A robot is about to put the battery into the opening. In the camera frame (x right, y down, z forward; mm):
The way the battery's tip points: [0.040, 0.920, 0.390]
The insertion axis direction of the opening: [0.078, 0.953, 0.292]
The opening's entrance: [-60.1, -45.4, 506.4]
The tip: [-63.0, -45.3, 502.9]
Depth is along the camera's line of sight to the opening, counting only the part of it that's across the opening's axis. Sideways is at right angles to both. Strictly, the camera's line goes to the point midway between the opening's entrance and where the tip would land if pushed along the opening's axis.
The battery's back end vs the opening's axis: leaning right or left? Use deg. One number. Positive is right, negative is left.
1.3

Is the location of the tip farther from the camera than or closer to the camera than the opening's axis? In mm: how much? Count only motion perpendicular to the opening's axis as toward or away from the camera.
closer, 2.9 mm

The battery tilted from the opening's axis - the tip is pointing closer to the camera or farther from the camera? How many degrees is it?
farther, 6.2°

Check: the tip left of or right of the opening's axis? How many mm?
left, 3.3 mm
